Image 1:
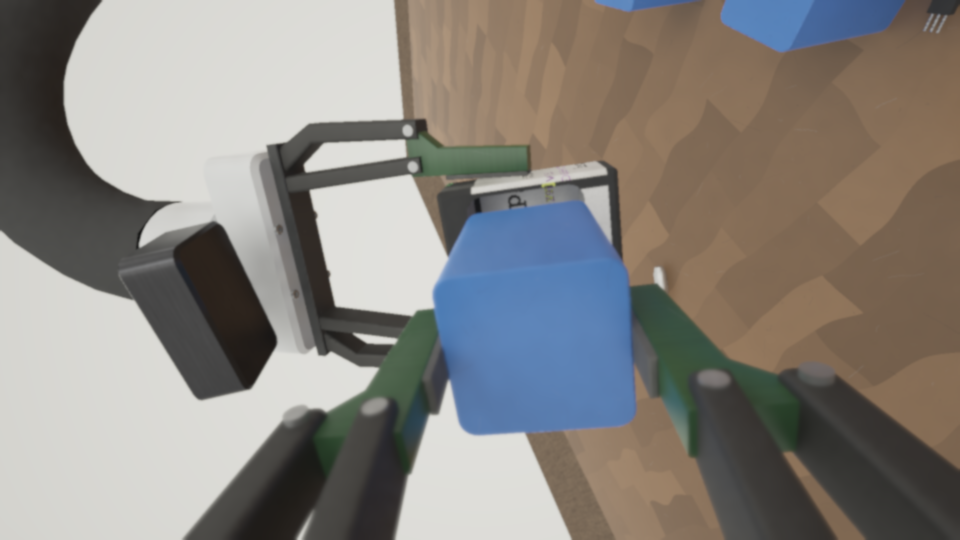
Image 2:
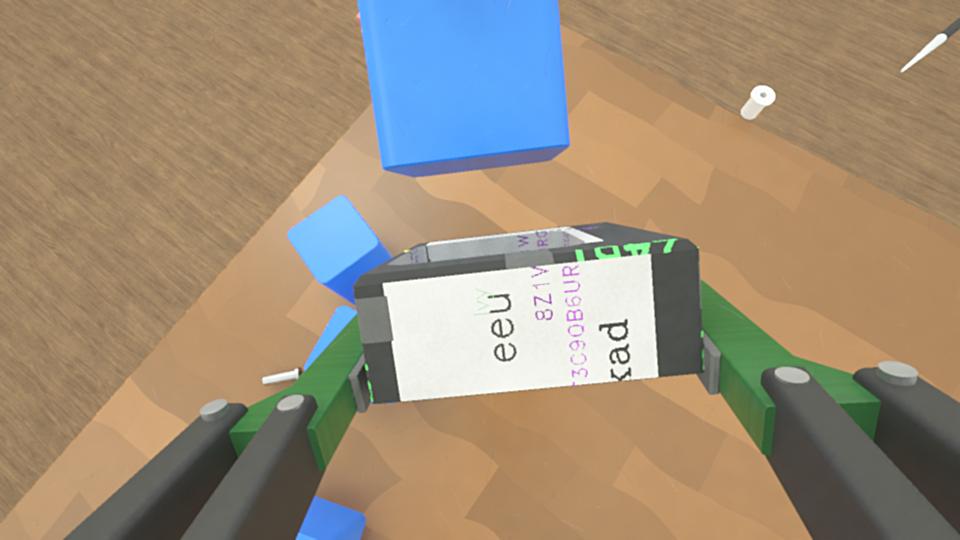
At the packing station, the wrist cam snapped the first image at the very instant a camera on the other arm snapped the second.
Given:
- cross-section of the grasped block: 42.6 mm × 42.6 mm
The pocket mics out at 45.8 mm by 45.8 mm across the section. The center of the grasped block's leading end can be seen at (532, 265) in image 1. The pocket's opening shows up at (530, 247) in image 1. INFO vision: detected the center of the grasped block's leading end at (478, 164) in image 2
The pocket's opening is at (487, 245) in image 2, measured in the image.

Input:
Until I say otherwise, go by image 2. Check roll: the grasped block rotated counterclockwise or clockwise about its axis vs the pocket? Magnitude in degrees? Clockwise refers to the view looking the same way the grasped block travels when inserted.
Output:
0°
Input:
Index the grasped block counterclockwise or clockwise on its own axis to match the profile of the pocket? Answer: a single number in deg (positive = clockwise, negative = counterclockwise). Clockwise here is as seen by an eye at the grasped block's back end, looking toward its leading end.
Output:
0
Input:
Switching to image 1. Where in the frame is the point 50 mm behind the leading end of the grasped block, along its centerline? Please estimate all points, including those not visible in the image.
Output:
(535, 329)
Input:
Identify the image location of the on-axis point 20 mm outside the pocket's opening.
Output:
(531, 263)
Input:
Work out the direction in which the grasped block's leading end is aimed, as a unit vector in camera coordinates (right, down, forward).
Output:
[0.09, -0.34, 0.94]
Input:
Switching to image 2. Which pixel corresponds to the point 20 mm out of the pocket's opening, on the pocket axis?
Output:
(478, 169)
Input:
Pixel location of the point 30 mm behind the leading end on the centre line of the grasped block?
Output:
(464, 43)
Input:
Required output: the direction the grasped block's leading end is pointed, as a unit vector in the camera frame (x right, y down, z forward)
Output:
[0.12, 0.98, 0.15]
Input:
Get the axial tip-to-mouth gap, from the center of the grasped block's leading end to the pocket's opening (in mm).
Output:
21.2 mm
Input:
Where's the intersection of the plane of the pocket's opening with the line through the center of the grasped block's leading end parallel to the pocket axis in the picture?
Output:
(488, 244)
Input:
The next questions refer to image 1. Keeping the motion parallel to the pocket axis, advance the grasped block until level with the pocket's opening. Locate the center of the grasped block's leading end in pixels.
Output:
(531, 247)
